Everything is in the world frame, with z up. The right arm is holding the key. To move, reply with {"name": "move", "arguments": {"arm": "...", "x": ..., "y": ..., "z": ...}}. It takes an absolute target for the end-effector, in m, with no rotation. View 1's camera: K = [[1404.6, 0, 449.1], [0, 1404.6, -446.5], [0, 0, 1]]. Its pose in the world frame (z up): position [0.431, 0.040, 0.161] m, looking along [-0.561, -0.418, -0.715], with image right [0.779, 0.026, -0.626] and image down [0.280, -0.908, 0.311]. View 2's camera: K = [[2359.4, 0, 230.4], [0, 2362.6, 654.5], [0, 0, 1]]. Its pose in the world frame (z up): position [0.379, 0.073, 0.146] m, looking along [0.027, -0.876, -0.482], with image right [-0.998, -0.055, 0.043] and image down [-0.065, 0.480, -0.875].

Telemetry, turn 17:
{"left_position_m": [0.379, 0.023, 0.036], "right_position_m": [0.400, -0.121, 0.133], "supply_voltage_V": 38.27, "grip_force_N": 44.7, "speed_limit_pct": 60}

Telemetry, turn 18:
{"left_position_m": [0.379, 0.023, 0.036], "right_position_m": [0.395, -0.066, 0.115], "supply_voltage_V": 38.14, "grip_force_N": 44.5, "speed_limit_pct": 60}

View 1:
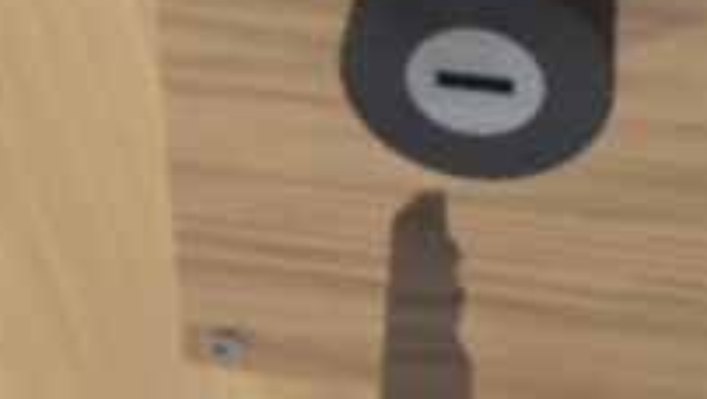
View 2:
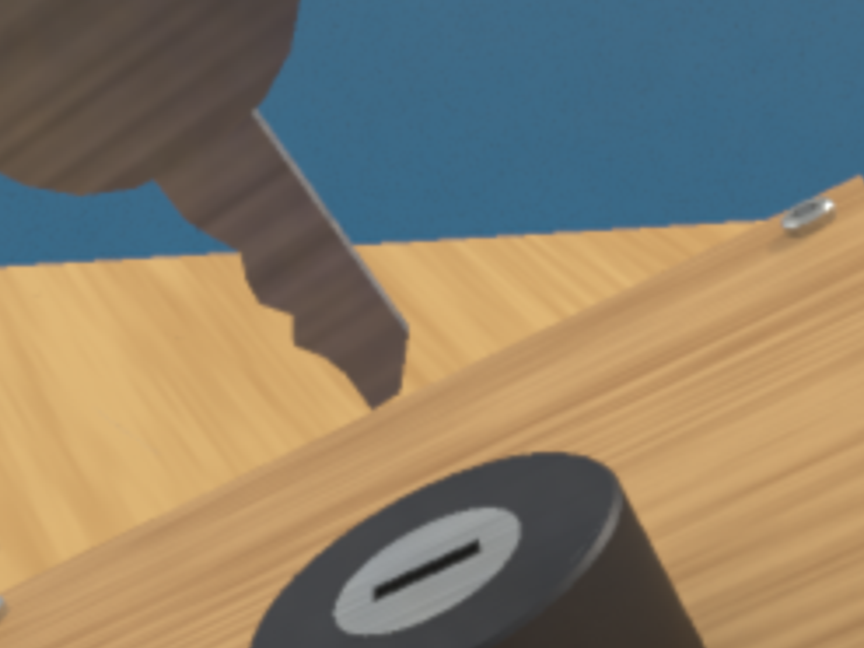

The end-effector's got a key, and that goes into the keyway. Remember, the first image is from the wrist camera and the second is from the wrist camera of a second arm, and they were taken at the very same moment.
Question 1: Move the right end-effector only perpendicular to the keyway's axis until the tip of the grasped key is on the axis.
{"name": "move", "arguments": {"arm": "right", "x": 0.397, "y": -0.062, "z": 0.114}}

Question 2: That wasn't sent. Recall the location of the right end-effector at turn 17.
[0.400, -0.121, 0.133]
